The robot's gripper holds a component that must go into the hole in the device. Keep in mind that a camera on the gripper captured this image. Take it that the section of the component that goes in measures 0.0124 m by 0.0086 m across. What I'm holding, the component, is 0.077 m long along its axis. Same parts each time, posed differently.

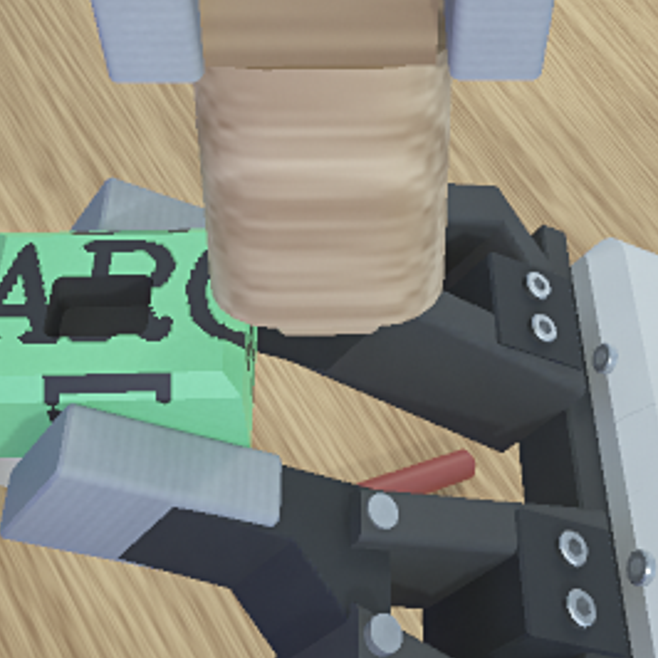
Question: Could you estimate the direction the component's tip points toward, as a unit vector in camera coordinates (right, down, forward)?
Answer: [-0.02, 0.86, 0.51]

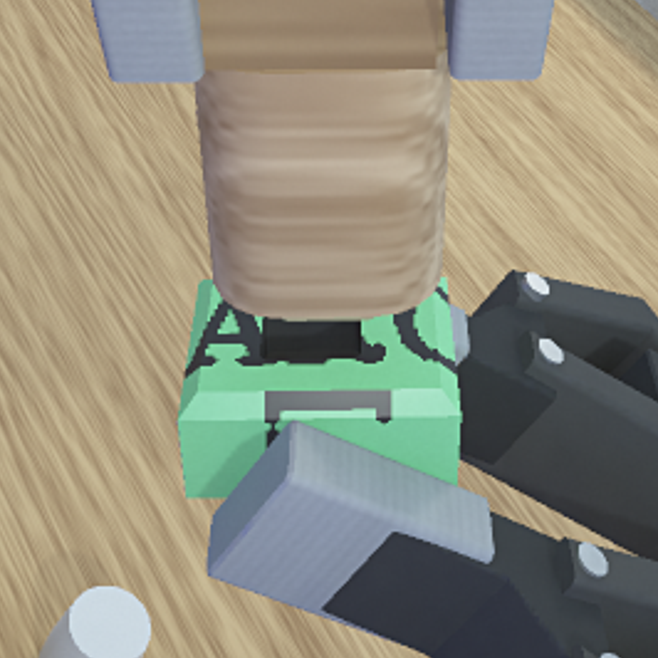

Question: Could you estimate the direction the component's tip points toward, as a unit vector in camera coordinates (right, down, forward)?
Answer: [-0.02, 0.83, 0.56]

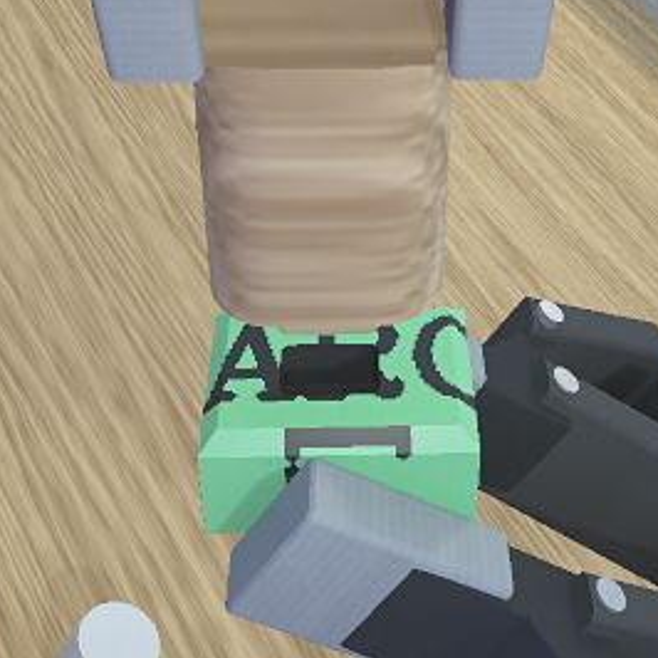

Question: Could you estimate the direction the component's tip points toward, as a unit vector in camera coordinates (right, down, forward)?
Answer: [-0.02, 0.86, 0.51]

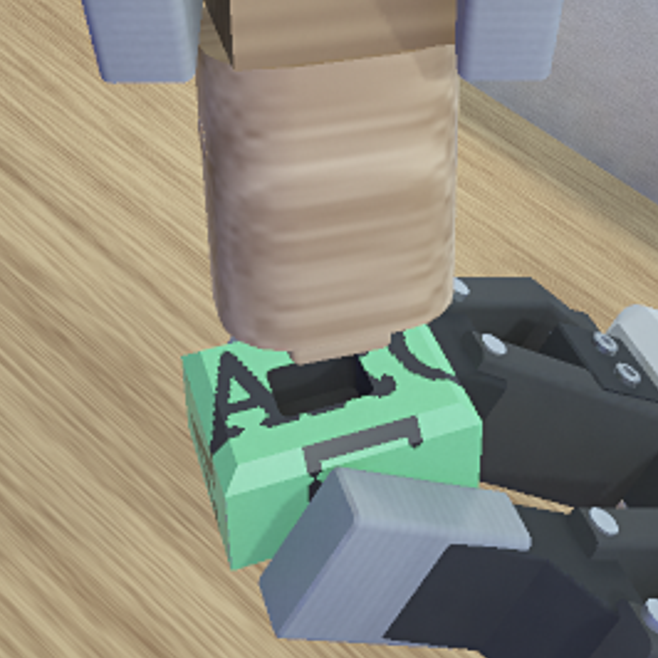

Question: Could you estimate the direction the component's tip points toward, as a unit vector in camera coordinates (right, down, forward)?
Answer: [0.00, 0.91, 0.42]

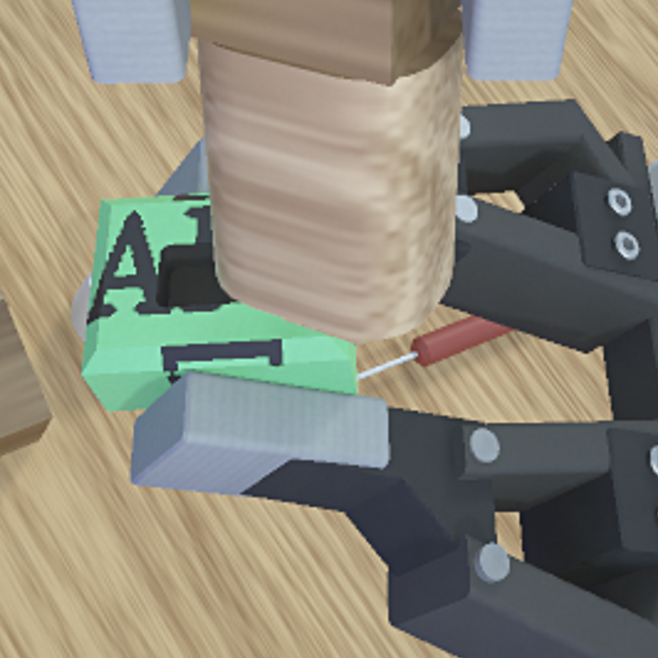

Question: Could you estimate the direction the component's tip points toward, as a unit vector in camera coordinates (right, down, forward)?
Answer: [-0.02, 0.86, 0.51]

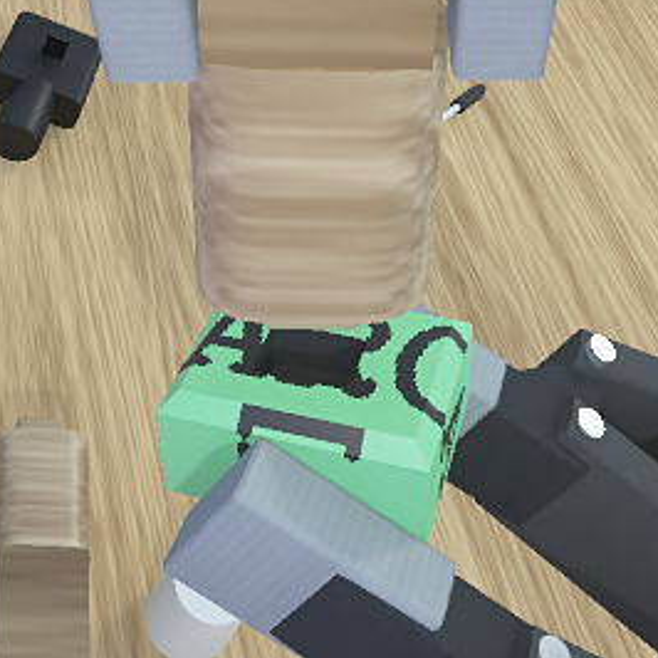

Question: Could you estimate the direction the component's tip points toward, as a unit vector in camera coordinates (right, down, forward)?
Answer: [-0.05, 0.85, 0.53]

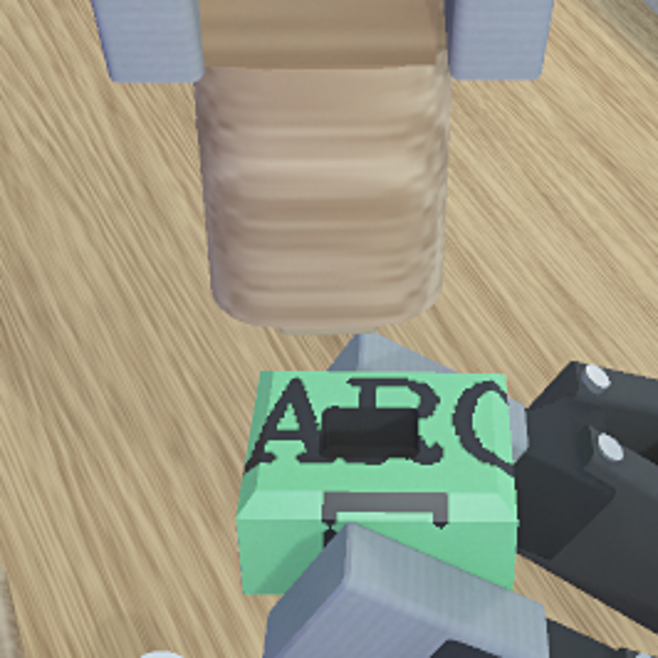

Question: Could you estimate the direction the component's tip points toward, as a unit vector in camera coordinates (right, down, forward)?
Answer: [-0.02, 0.86, 0.51]
